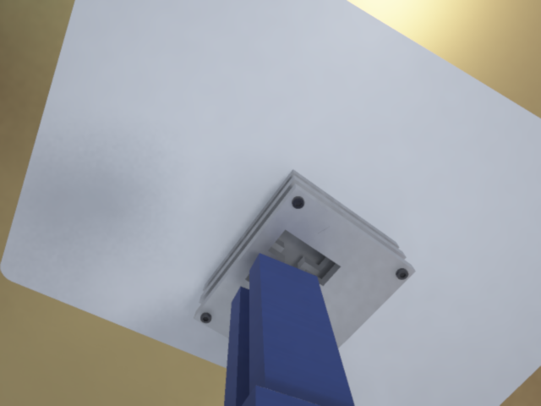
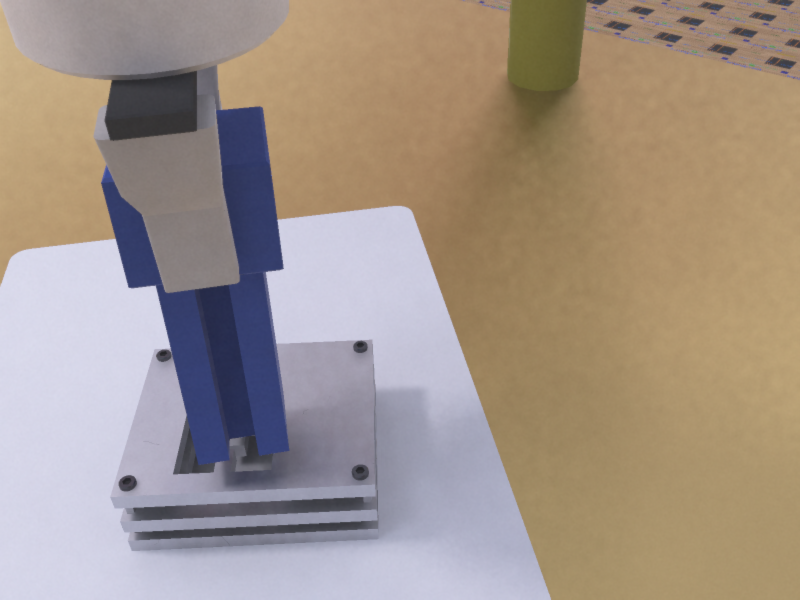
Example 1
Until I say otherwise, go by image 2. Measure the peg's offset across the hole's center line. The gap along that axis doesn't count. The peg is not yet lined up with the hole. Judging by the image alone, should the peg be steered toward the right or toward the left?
Toward the left
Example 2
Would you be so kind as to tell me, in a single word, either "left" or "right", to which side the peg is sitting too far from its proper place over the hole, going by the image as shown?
right
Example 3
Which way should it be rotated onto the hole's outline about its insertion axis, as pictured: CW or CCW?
CW
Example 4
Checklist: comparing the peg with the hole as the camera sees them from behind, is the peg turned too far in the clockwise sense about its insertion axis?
No
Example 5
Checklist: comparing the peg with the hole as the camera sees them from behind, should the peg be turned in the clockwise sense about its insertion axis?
Yes
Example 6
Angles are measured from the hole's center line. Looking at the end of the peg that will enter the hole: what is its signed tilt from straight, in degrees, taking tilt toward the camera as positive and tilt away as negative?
5°
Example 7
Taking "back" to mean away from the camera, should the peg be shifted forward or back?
back
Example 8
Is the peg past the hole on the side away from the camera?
No
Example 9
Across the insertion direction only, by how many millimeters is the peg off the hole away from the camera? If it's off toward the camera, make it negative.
-8.7 mm
